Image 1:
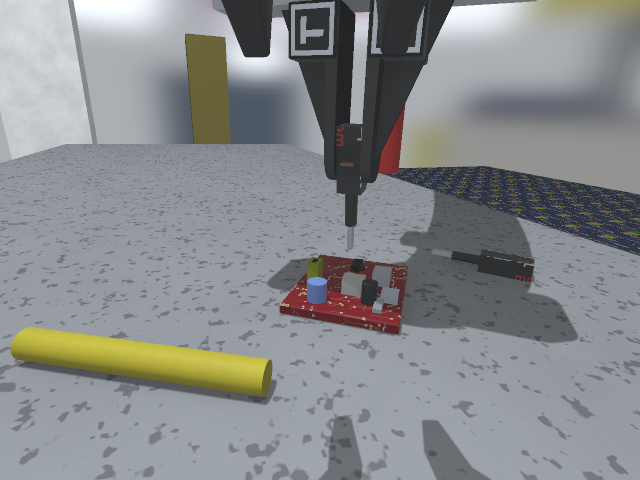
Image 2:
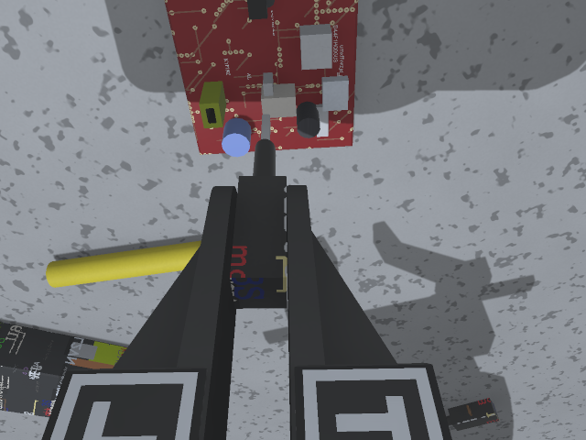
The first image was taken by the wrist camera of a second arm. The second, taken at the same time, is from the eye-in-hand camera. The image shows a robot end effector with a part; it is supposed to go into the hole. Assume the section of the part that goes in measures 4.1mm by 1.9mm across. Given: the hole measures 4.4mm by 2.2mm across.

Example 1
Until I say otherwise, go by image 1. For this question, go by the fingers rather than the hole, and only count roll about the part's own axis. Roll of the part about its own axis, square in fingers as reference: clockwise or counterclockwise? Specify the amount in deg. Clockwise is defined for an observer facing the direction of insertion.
0 deg
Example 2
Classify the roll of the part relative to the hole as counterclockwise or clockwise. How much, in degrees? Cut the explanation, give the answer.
Clockwise, 3 deg
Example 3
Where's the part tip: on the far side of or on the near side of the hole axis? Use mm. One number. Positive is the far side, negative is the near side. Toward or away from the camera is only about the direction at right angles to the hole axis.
-1.6
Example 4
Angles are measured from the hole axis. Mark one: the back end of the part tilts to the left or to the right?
left
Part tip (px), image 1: (350, 247)
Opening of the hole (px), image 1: (315, 260)
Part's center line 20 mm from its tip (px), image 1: (351, 202)
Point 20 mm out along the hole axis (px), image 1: (316, 215)
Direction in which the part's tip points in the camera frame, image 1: [0.01, 0.91, 0.41]
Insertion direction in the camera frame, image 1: [-0.03, 0.94, 0.33]
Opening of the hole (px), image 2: (211, 115)
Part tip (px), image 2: (266, 120)
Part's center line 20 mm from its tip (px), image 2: (264, 177)
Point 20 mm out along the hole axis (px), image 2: (201, 162)
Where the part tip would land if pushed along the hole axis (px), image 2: (266, 106)
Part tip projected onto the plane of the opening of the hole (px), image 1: (349, 263)
